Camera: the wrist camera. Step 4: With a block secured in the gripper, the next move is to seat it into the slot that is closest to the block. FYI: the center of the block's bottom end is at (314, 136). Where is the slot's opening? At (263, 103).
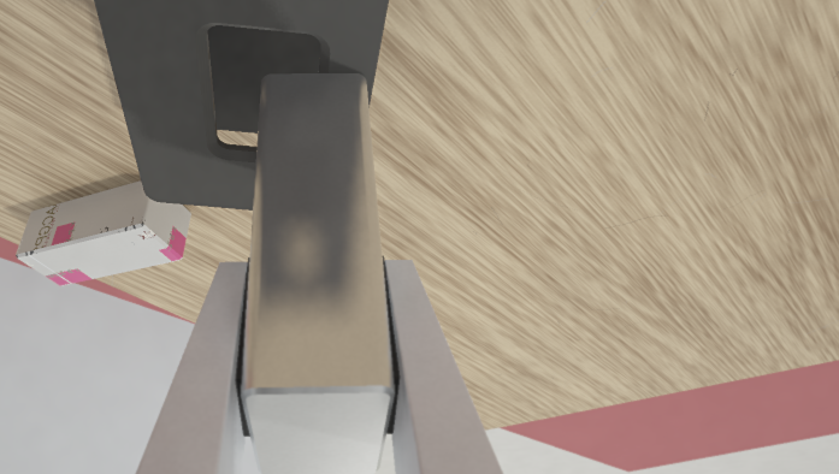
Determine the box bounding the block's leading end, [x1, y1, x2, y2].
[264, 73, 363, 188]

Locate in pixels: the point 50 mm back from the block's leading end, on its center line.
(317, 321)

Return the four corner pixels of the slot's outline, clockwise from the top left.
(203, 29), (321, 41), (310, 162), (216, 153)

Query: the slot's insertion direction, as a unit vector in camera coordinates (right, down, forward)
[0.05, -0.85, 0.53]

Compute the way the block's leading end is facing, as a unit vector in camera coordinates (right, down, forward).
[-0.02, -0.80, 0.60]

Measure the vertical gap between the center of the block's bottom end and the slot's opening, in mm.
2 mm

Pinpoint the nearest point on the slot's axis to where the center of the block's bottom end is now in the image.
(262, 111)

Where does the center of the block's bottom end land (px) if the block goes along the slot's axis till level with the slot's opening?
(315, 128)

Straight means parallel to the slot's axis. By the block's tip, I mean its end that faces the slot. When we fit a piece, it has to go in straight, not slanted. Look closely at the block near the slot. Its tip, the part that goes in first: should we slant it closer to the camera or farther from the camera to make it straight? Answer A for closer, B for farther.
A

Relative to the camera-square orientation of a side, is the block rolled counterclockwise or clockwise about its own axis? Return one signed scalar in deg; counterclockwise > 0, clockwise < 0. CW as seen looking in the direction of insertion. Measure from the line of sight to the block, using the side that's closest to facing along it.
0.0

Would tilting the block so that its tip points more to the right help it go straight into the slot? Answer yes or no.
yes

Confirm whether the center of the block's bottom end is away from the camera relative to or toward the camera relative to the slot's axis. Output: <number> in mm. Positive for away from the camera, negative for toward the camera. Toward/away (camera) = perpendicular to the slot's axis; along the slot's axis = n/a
6

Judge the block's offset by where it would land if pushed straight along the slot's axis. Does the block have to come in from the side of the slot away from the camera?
Yes

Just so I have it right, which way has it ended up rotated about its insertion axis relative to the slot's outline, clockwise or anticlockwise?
Anticlockwise

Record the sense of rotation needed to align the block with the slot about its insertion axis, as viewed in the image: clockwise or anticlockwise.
clockwise
